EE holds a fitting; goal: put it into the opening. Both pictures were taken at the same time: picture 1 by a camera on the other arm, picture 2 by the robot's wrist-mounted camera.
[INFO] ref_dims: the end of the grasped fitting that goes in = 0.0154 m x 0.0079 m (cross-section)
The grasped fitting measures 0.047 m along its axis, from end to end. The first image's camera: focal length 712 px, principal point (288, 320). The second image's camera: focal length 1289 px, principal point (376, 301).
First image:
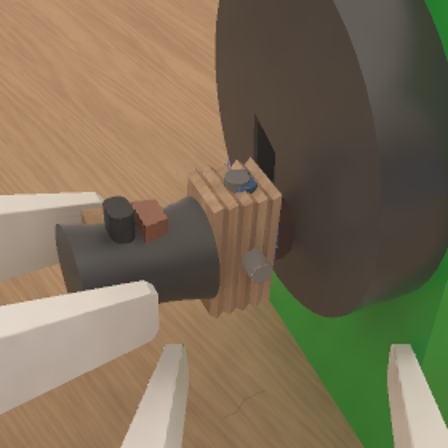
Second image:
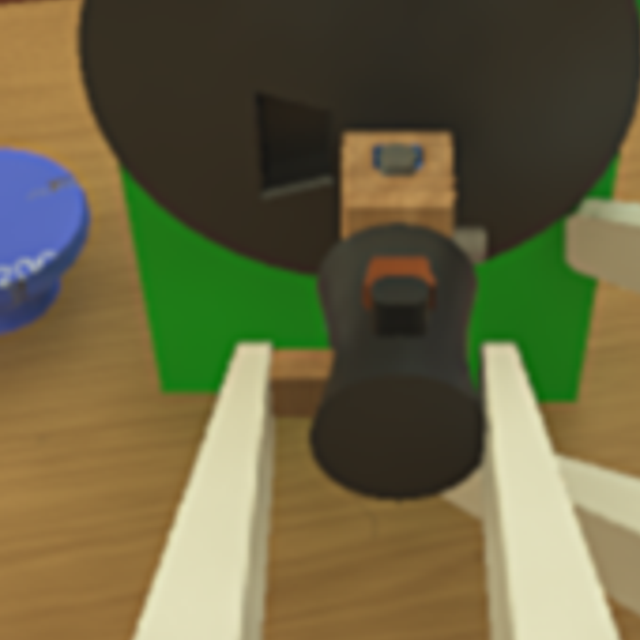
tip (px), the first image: (286, 226)
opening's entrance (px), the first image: (263, 163)
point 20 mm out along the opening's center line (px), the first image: (178, 183)
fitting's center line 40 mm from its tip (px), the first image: (107, 270)
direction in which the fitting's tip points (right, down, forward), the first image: [0.88, -0.27, 0.40]
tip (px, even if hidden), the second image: (395, 191)
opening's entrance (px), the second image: (294, 147)
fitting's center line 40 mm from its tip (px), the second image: (399, 397)
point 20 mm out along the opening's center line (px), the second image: (282, 247)
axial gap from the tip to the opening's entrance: 1 mm
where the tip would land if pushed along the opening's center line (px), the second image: (395, 187)
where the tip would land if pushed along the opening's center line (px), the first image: (289, 225)

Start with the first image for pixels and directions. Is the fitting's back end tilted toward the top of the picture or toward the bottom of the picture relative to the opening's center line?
up

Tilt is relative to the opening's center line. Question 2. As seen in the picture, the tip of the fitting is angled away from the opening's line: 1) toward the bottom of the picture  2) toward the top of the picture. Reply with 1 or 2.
1

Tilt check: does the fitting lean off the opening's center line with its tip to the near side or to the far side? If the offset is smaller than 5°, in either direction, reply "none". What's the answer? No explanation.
none

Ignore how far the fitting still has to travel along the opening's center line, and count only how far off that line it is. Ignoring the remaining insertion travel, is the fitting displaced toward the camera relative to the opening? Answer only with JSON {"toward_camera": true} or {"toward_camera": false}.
{"toward_camera": true}

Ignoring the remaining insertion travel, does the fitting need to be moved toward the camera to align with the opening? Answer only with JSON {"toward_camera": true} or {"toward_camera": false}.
{"toward_camera": false}

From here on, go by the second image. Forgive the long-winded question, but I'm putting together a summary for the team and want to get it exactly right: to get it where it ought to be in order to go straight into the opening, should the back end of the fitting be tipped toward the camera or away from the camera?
Away

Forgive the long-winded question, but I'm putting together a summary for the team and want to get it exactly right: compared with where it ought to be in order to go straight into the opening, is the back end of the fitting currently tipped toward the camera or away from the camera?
Toward
